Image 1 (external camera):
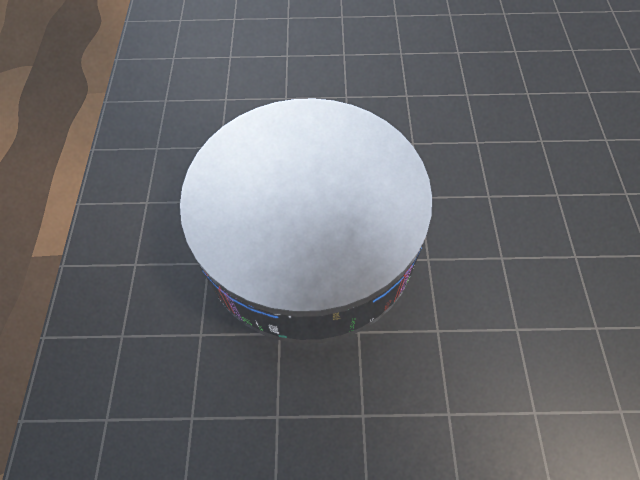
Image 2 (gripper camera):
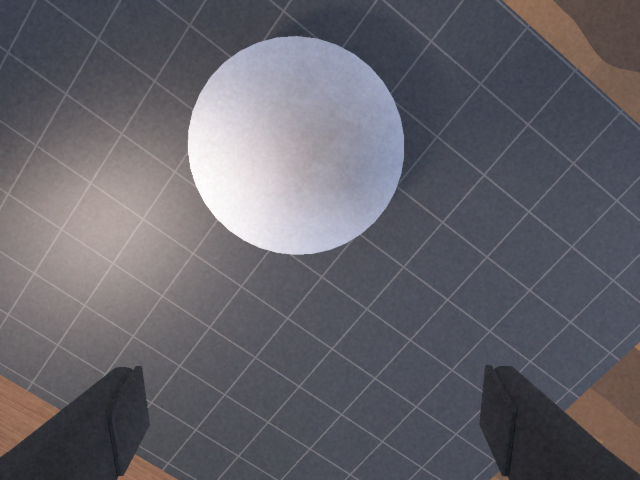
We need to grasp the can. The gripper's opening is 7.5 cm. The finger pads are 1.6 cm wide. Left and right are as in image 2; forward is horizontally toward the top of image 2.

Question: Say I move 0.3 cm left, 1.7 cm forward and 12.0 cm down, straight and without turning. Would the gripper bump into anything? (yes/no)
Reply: yes
